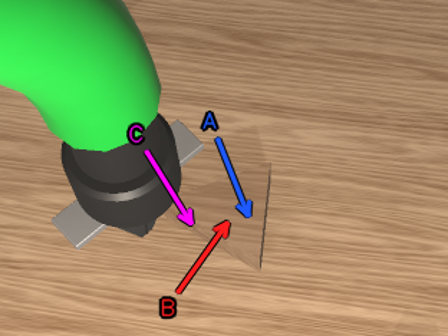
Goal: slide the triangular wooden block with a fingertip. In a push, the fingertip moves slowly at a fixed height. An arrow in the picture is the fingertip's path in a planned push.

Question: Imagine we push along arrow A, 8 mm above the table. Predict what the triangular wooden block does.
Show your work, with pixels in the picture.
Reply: The push goes from (217, 139) to (248, 214).
In the picture, it goes mostly down.
The center of mass is at (231, 214).
The push's line passes right of the center of mass.
Pushing down, right of the center of mass, turns it clockwise.
Answer: It slides, and turns clockwise by about 20° (seen from above).
